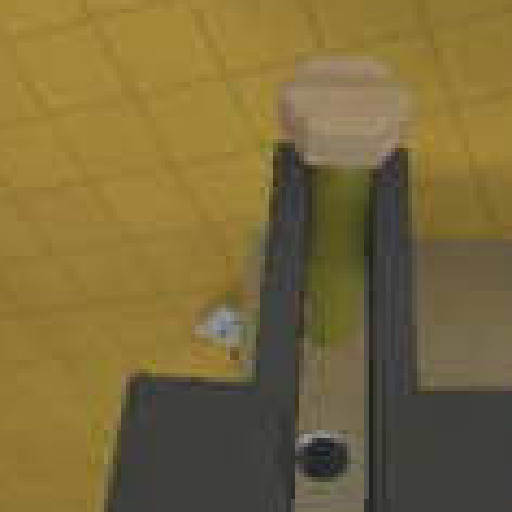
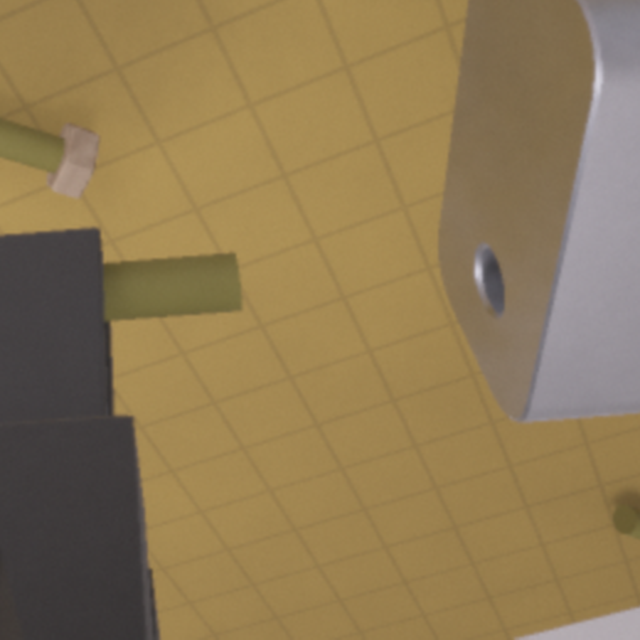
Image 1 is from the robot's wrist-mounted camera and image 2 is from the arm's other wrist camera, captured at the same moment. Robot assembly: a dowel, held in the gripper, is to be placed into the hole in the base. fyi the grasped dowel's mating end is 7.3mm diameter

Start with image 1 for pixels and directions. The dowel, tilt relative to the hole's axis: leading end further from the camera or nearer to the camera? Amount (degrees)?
1 degree nearer
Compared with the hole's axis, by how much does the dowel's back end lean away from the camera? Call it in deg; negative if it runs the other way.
+1
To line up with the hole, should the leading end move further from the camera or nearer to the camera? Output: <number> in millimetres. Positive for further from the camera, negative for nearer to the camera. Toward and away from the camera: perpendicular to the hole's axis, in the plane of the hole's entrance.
-3.4
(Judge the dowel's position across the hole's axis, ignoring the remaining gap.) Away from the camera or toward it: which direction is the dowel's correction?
Toward the camera.
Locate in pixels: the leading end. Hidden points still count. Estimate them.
(332, 328)
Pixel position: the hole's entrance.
(323, 456)
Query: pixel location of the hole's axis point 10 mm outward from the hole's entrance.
(325, 424)
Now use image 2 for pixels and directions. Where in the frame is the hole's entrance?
(489, 280)
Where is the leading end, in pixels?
(238, 281)
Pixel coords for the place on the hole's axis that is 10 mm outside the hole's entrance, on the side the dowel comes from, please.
(406, 287)
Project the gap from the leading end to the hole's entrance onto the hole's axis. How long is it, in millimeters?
30.1 mm
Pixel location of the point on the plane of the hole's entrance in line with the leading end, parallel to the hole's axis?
(478, 260)
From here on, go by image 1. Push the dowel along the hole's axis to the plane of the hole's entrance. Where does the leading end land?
(324, 438)
